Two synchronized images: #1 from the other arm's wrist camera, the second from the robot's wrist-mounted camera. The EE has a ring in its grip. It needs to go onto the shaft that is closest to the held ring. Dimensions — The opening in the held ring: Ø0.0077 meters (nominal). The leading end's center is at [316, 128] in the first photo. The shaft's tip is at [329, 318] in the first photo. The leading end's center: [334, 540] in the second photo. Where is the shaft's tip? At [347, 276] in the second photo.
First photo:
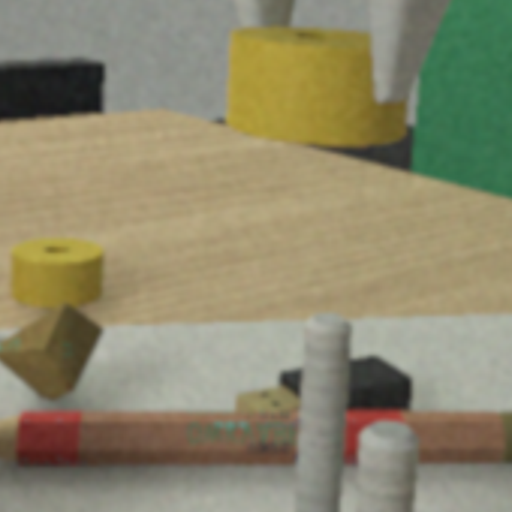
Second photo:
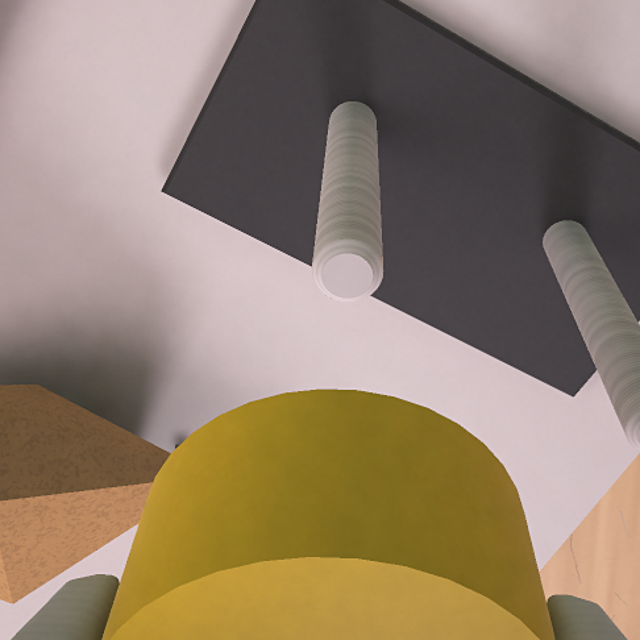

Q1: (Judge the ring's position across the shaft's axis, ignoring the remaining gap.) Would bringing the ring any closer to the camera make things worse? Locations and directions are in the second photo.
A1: No
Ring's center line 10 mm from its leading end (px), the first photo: [320, 60]
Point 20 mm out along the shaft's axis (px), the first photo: [337, 191]
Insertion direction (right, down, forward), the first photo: [-0.06, 0.98, 0.19]
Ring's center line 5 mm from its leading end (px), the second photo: [332, 601]
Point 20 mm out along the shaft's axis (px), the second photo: [343, 400]
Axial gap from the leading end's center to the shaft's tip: 29.9 mm
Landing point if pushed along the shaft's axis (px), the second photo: [343, 314]
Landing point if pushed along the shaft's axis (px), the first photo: [305, 323]
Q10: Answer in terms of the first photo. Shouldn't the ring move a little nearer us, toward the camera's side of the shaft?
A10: No
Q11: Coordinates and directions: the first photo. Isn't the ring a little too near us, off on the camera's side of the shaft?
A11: Yes
